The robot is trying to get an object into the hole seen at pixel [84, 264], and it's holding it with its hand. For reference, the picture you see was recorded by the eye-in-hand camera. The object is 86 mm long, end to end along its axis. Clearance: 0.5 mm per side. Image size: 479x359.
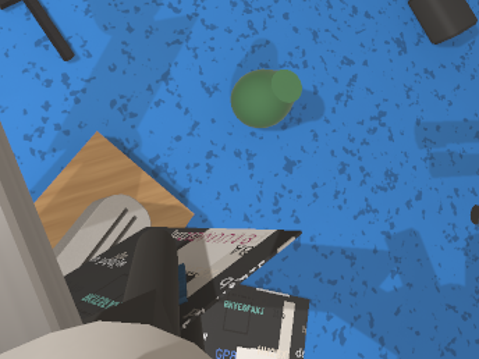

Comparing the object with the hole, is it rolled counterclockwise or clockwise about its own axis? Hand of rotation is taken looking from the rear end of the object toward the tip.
clockwise
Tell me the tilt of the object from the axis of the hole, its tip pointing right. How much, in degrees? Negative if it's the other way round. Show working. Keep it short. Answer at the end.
Tip at (88, 262)
50 mm back along its center line: (154, 274)
If it were straight, that would be at (113, 275)
The difference has a component of 42.6 px right
At about 3.43 px/mm, that's 42.6 / 3.43 = 12.4 mm
Its rear end leans asin(12.4 / 50) = 14° that way, so its tip points left
=> -14
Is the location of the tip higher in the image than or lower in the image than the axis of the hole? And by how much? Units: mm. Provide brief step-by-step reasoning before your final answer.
Tip at (88, 262), hole at (84, 264)
Gap along the axis ≈ 16.6 mm
Pushed straight in, it lands at (83, 259)
Its miss has a component of 4.9 px up in the image
Scale that way ≈ 2.63 px/mm
Offset = 4.9 / 2.63 = 1.9 mm
=> higher, 1.9 mm
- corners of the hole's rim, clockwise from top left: (124, 208), (128, 211), (39, 326), (35, 323)
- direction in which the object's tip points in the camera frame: [-0.54, 0.24, 0.81]
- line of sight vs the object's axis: 23 degrees
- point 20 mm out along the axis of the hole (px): (91, 268)
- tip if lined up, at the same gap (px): (90, 267)
